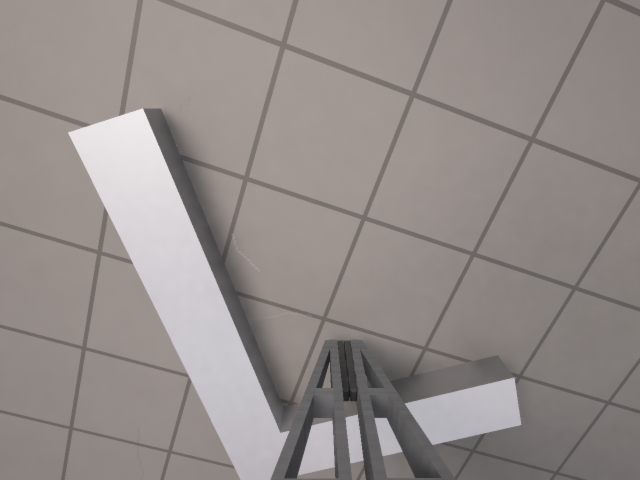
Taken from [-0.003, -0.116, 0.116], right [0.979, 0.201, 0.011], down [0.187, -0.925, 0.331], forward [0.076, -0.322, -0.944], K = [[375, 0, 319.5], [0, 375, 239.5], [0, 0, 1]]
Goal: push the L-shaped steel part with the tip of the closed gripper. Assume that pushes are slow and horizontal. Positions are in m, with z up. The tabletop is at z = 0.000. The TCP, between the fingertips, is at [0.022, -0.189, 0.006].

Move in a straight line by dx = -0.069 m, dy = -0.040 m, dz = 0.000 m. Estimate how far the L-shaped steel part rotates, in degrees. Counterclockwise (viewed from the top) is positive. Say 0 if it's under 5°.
0

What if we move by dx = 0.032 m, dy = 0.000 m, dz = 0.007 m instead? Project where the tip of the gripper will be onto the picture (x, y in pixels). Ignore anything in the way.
[439, 374]
